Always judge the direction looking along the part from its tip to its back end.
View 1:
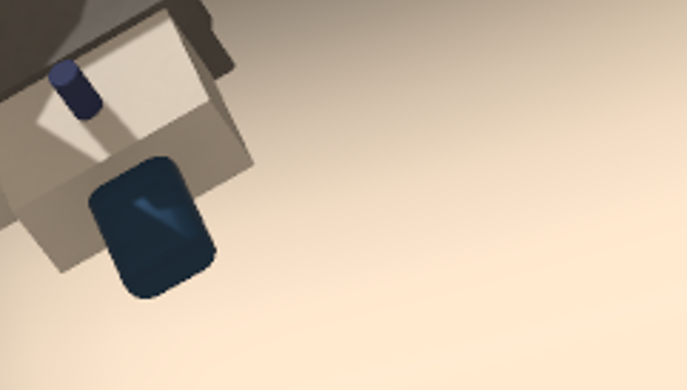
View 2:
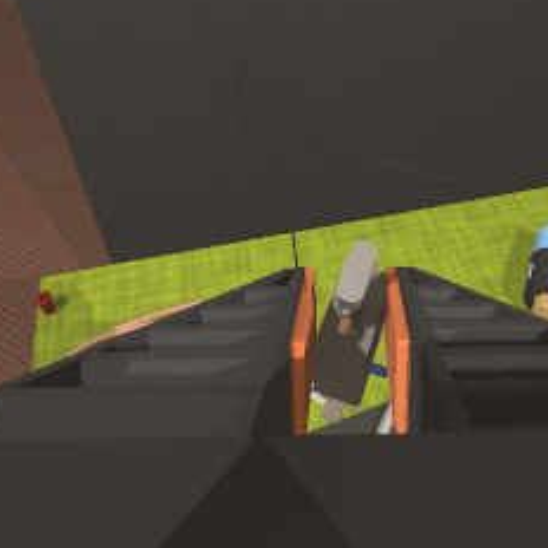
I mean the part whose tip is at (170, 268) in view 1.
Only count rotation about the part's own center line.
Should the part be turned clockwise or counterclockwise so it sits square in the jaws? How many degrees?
clockwise, 19 deg
